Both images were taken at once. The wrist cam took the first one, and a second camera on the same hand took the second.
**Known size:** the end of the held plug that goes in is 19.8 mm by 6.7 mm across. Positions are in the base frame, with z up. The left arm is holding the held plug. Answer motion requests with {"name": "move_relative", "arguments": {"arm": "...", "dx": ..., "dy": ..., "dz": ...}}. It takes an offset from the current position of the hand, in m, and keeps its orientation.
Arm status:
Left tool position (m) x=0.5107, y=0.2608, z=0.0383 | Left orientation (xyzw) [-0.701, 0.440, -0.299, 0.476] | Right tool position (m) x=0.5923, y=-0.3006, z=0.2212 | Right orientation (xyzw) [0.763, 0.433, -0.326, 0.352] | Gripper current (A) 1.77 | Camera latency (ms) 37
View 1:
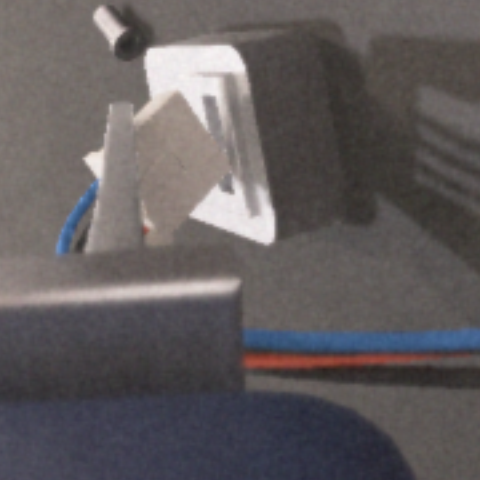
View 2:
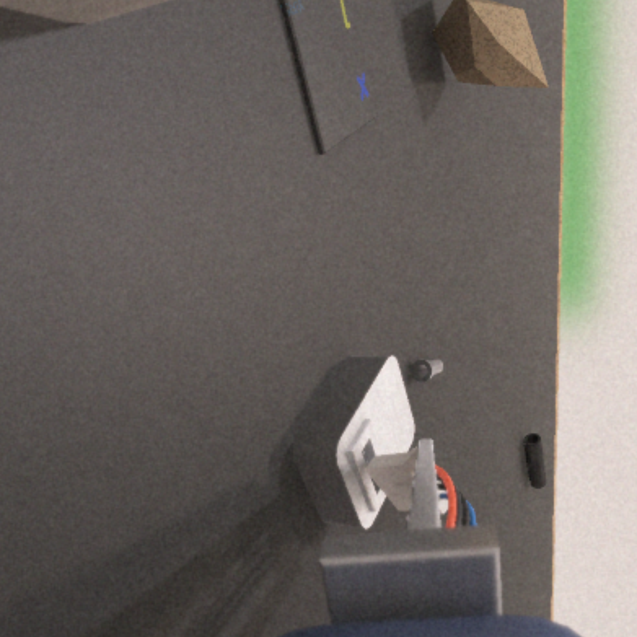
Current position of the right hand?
x=0.5923, y=-0.3006, z=0.2212
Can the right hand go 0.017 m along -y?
{"name": "move_relative", "arguments": {"arm": "right", "dx": 0.0000, "dy": -0.0170, "dz": 0.0000}}
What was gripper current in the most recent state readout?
1.77 A
